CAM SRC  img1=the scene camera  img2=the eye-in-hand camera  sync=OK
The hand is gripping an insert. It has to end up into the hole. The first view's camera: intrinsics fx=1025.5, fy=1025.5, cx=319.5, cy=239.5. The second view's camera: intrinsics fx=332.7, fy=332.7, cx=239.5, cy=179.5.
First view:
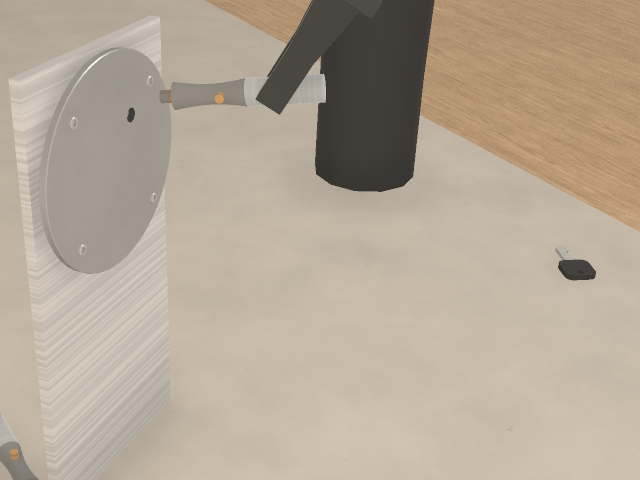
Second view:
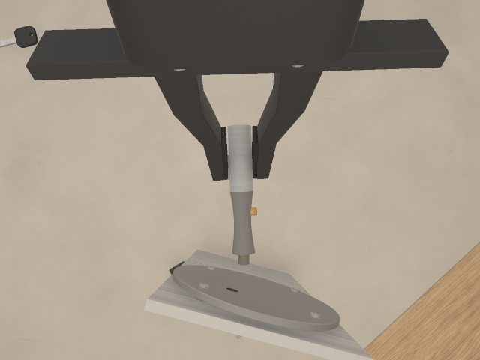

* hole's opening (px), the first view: (130, 115)
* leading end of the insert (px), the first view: (161, 96)
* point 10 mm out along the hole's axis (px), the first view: (153, 119)
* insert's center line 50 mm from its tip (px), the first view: (289, 89)
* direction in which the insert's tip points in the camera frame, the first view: [-0.99, 0.03, 0.12]
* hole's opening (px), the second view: (232, 289)
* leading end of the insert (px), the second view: (244, 263)
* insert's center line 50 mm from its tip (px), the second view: (240, 155)
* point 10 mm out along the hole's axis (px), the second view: (237, 269)
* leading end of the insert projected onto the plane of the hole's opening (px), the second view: (235, 295)
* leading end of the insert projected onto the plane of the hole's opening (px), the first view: (127, 90)

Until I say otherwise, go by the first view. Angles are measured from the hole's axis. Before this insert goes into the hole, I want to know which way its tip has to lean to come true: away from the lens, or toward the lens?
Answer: Away from the lens

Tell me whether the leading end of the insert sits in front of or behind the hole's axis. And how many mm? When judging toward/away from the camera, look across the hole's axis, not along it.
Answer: in front, 5.8 mm

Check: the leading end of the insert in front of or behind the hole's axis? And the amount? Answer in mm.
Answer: in front, 5.8 mm

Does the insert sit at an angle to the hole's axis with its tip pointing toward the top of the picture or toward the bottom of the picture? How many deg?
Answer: down, 14 degrees

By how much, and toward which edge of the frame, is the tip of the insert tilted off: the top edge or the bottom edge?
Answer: 14° toward the bottom edge

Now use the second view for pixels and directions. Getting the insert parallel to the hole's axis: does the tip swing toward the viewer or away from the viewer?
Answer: toward

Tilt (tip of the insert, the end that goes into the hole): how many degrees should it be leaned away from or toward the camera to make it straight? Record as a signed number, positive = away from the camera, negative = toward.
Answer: -9°
